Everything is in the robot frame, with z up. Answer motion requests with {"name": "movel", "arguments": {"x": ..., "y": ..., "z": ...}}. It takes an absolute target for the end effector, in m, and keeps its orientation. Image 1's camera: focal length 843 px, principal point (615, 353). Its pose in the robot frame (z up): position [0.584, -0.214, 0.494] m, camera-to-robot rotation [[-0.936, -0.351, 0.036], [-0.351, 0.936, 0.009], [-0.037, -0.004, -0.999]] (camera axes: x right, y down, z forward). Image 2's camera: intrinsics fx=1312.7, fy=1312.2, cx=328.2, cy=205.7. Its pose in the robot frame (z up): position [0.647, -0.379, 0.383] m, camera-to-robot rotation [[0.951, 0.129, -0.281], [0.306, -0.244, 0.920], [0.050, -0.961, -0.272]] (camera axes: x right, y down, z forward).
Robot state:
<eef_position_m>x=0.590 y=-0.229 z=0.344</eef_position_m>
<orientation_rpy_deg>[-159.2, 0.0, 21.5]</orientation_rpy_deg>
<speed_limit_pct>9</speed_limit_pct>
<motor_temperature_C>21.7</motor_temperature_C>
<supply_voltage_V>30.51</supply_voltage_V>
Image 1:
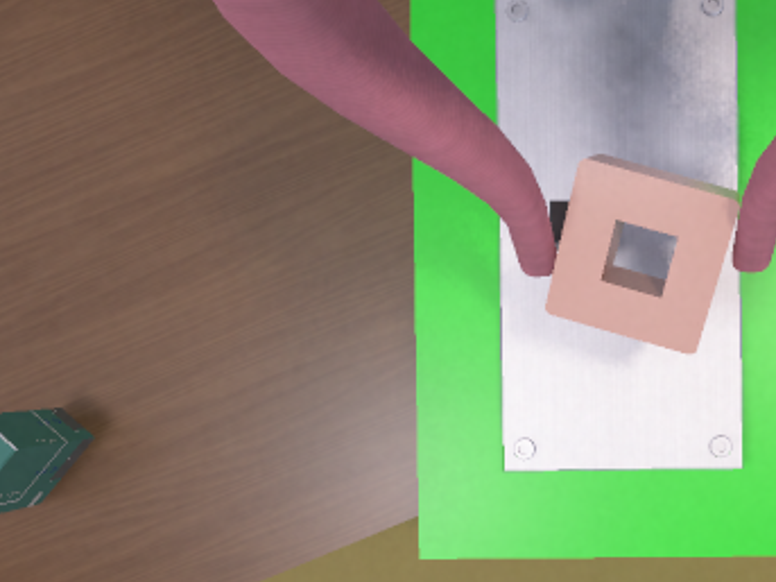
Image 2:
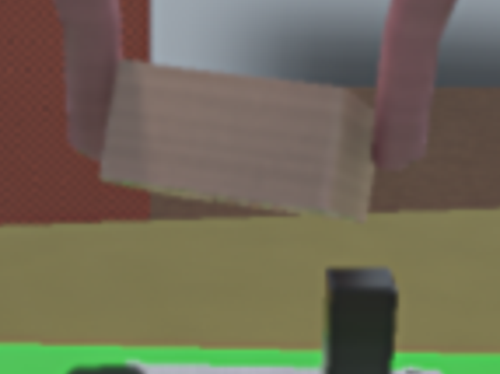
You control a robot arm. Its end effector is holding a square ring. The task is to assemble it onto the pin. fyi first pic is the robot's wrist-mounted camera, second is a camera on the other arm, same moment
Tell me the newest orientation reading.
[-159.2, 0.0, 21.5]
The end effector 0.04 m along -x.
{"name": "movel", "arguments": {"x": 0.550, "y": -0.229, "z": 0.344}}
